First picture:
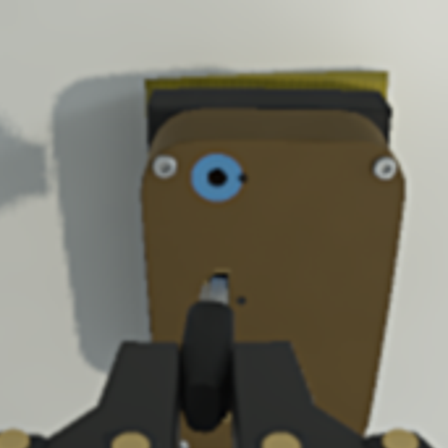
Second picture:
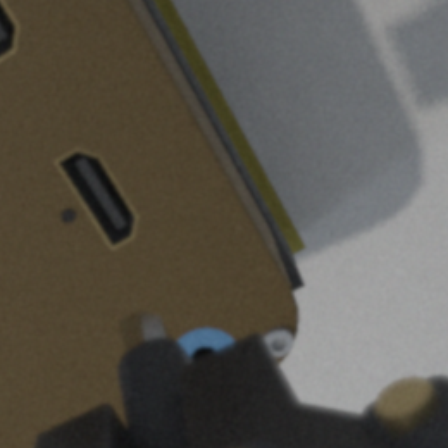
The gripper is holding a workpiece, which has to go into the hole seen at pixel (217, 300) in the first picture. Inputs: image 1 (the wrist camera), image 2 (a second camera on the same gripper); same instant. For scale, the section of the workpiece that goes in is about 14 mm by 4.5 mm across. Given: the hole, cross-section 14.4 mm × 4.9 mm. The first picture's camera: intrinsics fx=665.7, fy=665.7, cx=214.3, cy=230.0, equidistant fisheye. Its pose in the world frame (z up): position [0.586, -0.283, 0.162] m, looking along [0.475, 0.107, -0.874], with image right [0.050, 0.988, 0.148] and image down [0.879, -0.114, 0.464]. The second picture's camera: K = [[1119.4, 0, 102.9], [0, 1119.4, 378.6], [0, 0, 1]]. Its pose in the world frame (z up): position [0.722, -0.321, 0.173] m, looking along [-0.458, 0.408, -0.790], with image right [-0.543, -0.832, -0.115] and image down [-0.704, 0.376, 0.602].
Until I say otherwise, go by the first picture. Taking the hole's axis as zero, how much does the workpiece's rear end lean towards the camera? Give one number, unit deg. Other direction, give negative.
1

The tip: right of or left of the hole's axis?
left

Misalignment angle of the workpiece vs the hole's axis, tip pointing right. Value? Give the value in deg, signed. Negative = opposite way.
2

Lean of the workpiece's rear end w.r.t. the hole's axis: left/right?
left

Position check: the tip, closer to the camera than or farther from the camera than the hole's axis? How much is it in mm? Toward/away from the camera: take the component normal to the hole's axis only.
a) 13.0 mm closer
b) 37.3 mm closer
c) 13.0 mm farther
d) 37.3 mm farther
a

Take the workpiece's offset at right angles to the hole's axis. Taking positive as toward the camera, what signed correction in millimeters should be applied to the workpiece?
-13.0 mm
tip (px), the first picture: (214, 310)
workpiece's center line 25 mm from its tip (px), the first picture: (203, 398)
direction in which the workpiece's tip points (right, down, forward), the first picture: [0.07, -0.45, 0.89]
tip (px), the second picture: (162, 353)
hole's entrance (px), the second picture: (101, 196)
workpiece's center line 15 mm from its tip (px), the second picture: (179, 423)
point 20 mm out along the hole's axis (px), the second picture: (106, 263)
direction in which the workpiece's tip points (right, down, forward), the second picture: [-0.08, -0.53, 0.84]
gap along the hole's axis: 22.6 mm
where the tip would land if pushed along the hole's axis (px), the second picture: (149, 270)
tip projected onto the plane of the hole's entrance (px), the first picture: (216, 249)

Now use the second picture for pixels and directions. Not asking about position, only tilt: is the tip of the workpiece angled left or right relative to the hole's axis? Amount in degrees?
left, 3°

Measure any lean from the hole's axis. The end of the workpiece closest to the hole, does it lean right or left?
It leans left.
